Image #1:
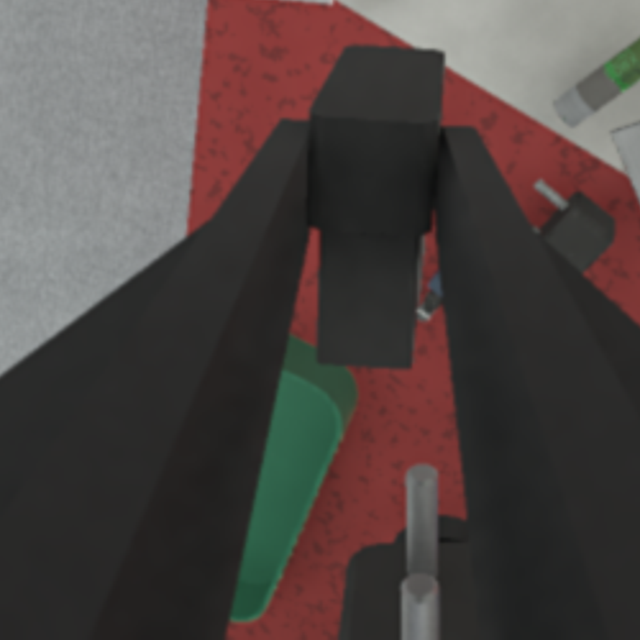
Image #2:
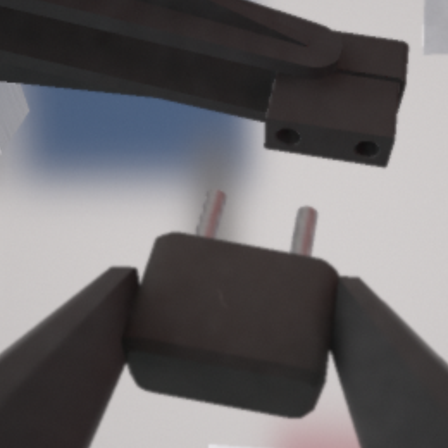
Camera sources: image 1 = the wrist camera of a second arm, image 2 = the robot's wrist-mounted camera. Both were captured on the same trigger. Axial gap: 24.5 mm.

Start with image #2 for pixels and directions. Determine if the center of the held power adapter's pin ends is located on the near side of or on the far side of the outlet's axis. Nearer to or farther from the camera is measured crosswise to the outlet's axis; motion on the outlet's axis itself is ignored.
near side
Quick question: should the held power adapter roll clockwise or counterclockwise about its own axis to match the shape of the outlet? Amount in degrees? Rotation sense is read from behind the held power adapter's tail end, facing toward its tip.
2° counterclockwise
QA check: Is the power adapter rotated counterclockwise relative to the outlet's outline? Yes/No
No
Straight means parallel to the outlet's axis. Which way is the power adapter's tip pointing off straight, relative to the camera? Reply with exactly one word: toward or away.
away
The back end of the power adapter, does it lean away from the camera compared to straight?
No
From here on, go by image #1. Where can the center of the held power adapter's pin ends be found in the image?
(421, 524)
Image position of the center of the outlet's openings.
(376, 301)
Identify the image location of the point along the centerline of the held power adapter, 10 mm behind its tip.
(421, 589)
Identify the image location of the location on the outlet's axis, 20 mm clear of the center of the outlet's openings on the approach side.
(370, 431)
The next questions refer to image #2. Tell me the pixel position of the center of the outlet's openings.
(327, 143)
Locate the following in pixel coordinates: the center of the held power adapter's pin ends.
(262, 202)
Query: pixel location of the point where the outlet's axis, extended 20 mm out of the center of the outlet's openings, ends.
(316, 213)
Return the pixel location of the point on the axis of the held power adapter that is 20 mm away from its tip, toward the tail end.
(243, 286)
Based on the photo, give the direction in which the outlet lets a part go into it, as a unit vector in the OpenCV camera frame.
[0.16, -0.83, 0.53]
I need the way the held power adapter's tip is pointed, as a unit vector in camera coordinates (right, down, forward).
[0.15, -0.80, 0.58]
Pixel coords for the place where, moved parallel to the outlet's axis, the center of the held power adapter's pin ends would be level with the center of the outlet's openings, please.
(282, 114)
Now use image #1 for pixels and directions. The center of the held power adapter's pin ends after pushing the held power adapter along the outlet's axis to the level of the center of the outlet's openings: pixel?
(431, 353)
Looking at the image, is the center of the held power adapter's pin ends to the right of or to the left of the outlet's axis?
right
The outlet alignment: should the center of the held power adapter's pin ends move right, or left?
left
